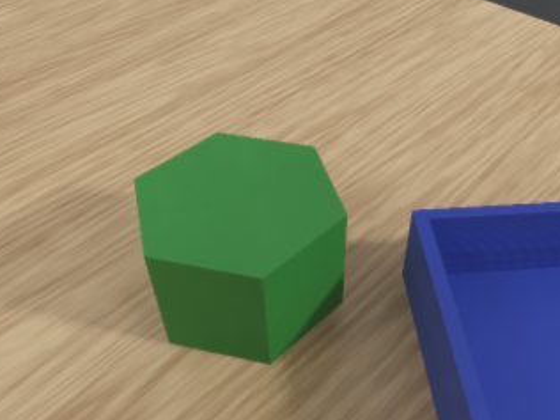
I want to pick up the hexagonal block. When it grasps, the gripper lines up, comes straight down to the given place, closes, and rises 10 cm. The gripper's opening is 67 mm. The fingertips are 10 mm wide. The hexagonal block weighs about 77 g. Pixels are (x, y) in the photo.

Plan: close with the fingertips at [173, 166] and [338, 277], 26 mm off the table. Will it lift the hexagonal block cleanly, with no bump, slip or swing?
Yes.
